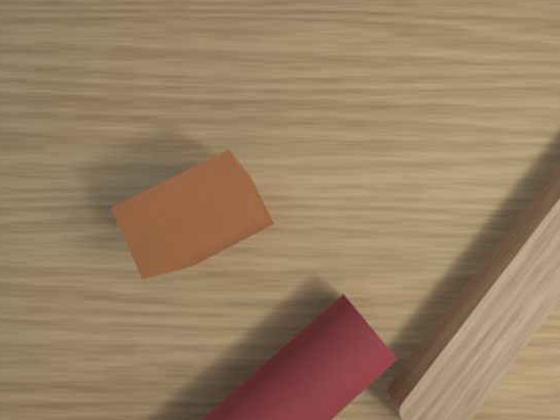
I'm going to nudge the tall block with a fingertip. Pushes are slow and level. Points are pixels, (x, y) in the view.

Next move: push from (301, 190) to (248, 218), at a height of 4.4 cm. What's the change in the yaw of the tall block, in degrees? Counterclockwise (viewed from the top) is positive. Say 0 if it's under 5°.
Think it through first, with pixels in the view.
In the view, it goes mostly left.
The center of mass is at (207, 217). Projected to the push's height, it's at (201, 216).
The push's line passes below the center of mass.
Pushing left, below the center of mass, turns it clockwise.
Answer: -15
